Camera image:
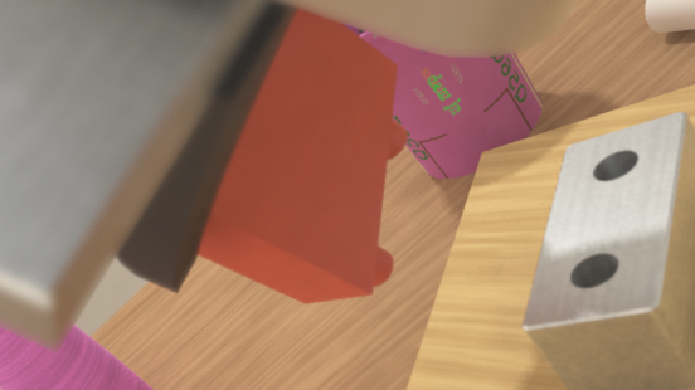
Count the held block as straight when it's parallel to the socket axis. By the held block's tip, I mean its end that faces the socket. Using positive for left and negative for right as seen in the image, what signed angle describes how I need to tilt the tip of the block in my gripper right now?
12°
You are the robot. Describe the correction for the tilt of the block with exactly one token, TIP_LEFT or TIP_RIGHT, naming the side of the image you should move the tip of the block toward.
TIP_LEFT
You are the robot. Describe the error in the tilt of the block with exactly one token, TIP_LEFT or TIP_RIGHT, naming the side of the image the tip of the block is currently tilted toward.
TIP_RIGHT
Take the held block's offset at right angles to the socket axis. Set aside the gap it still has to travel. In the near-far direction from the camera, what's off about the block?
It's too far from the camera.
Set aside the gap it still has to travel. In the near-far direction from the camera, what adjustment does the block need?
Move it nearer the camera.
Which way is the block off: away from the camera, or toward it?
away
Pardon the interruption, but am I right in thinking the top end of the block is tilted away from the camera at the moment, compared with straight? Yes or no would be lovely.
No
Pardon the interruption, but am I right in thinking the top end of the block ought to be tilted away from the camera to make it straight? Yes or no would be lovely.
Yes
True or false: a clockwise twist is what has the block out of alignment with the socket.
True
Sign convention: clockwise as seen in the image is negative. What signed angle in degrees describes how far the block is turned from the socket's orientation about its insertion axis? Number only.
-4
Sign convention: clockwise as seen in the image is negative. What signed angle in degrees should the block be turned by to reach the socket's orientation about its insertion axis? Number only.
4
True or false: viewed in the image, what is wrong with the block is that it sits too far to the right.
False
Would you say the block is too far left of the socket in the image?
Yes
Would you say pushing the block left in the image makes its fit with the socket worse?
Yes
